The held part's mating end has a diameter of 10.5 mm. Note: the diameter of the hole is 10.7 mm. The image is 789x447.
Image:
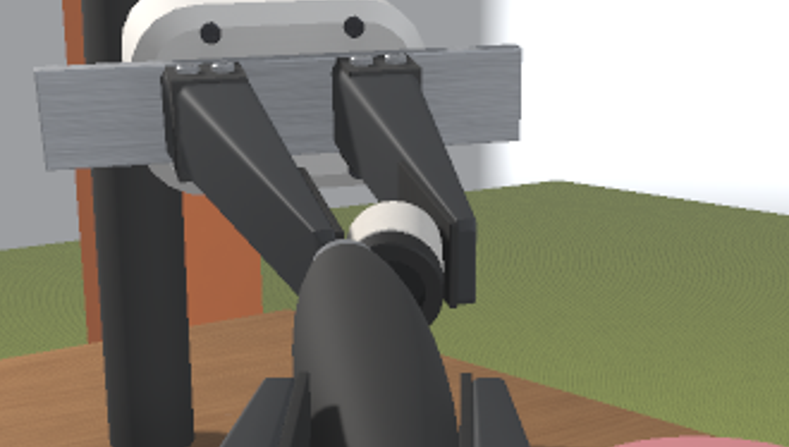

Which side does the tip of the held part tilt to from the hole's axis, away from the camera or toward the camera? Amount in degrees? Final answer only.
away, 1°
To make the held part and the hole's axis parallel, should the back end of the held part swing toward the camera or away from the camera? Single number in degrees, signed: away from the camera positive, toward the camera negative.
1
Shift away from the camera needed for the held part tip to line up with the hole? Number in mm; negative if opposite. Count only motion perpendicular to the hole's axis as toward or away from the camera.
5.8
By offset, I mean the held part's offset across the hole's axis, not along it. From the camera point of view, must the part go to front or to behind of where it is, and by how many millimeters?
To behind, 5.8 mm
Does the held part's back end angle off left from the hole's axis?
no
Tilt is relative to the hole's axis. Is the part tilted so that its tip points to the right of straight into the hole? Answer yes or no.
no
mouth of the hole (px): [391, 293]
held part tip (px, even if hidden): [344, 270]
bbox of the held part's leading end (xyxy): [312, 239, 376, 301]
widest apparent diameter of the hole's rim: 67 px
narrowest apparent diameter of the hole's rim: 62 px
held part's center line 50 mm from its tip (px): [375, 404]
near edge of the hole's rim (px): [394, 262]
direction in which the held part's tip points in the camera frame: [-0.15, -0.42, 0.89]
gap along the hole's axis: 7.6 mm
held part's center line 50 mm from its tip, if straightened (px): [325, 407]
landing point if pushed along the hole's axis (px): [347, 254]
